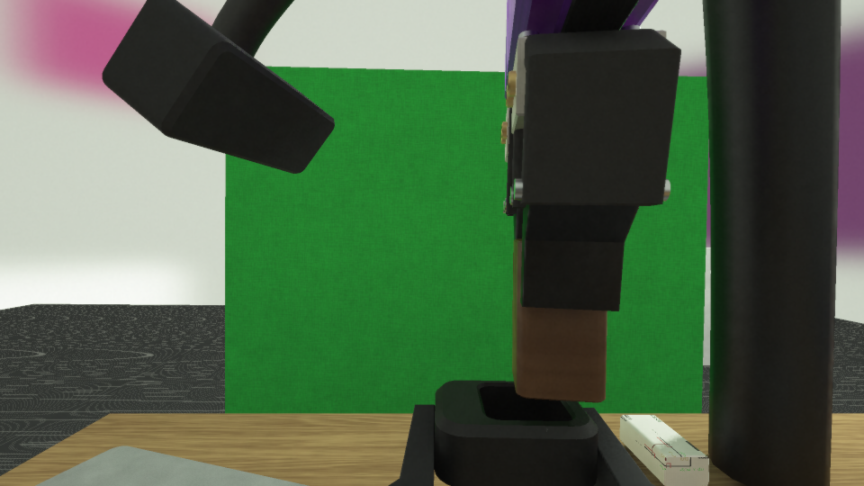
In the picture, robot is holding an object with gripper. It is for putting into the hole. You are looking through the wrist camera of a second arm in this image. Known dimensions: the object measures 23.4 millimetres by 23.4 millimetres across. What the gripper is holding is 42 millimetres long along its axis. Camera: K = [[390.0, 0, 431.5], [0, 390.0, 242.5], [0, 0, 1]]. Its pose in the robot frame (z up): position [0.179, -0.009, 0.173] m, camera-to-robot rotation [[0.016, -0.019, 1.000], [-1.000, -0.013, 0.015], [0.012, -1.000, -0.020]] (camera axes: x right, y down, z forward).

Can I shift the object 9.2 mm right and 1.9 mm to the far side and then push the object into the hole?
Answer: Not yet. That move goes the wrong way. Turn the object 7 degrees counterclockwise, as seen from its rear end. Shift the object 9.2 mm left and 1.9 mm to the far side. Then guide it straight in.
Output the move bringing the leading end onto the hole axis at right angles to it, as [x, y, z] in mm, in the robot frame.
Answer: [4.2, 8.4, 0.1]
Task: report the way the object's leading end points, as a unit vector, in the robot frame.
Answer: [0.02, -0.01, -1.00]
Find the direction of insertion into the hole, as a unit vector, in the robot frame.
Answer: [0.02, 0.00, -1.00]
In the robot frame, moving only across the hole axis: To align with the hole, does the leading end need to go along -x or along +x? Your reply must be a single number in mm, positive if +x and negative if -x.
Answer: 4.2
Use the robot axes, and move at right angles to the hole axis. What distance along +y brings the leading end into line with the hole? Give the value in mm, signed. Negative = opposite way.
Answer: 8.4
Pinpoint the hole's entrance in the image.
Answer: (522, 399)
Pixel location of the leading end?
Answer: (554, 383)
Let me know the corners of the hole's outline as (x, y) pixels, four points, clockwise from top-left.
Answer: (478, 383), (550, 384), (576, 419), (487, 418)
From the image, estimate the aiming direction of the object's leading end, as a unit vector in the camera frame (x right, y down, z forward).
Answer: [0.00, 1.00, 0.04]
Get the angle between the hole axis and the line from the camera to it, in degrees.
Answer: 67 degrees
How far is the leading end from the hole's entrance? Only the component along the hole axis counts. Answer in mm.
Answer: 6.7 mm
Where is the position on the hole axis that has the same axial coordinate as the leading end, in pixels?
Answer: (522, 377)
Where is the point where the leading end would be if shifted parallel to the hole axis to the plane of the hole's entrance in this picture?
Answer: (554, 406)
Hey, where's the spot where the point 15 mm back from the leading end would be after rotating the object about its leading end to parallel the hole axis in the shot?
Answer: (555, 333)
